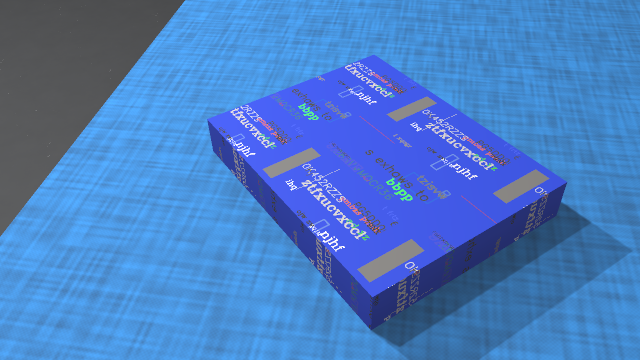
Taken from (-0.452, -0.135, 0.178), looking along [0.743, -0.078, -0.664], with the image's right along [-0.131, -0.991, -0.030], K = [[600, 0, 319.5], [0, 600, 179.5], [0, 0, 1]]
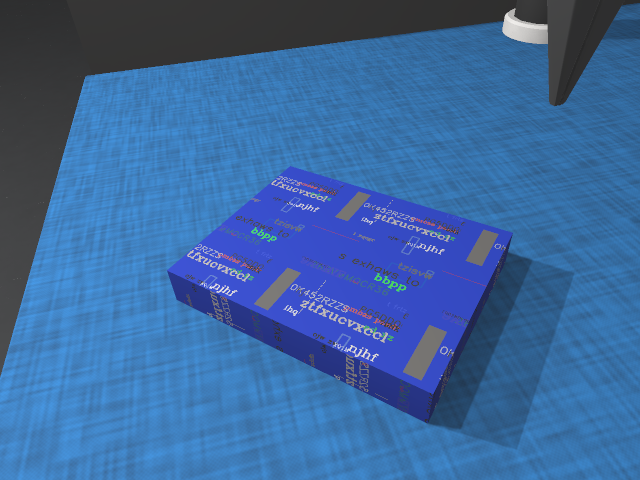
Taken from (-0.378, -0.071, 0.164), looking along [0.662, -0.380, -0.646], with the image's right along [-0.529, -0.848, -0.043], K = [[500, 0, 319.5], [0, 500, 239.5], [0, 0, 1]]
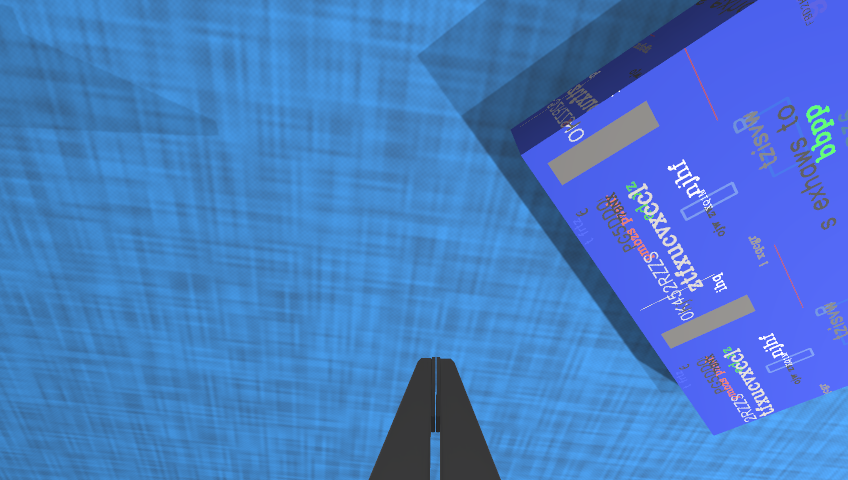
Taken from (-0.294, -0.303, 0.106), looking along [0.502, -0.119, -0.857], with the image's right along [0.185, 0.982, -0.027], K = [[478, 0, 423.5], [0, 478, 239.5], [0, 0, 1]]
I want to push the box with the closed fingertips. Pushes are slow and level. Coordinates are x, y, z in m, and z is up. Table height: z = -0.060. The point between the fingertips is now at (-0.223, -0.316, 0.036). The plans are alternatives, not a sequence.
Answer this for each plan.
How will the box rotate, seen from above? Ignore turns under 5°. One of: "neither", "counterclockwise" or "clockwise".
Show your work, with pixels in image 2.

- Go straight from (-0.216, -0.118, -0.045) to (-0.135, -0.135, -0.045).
Center of mass: (343, 266)
Path: (249, 346) to (218, 249)
Looking along the push, its line passes 0.069 m left of the center of mass.
Pushing on the left turns it clockwise.
Answer: clockwise

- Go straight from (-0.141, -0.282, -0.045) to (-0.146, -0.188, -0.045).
Center of mass: (343, 266)
Path: (404, 179) to (298, 228)
Looking along the push, its line passes 0.046 m right of the center of mass.
Pushing on the right turns it counterclockwise.
Answer: counterclockwise

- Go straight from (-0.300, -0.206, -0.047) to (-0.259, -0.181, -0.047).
Center of mass: (343, 266)
Path: (492, 384) to (396, 350)
Looking along the push, its line passes 0.047 m left of the center of mass.
Pushing on the left turns it clockwise.
Answer: clockwise

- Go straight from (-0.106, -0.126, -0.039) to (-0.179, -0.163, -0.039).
Center of mass: (343, 266)
Path: (187, 224) to (289, 265)
Looking along the push, its line passes 0.022 m right of the center of mass.
Pushing on the right turns it counterclockwise.
Answer: counterclockwise

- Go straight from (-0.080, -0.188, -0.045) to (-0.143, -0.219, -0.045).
Center of mass: (343, 266)
Path: (254, 183) to (334, 210)
Looking along the push, its line passes 0.045 m left of the center of mass.
Pushing on the left turns it clockwise.
Answer: clockwise

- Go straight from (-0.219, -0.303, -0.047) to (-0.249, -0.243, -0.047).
Center of mass: (343, 266)
Path: (505, 224) to (471, 288)
Looking along the push, its line passes 0.074 m left of the center of mass.
Pushing on the left turns it clockwise.
Answer: clockwise
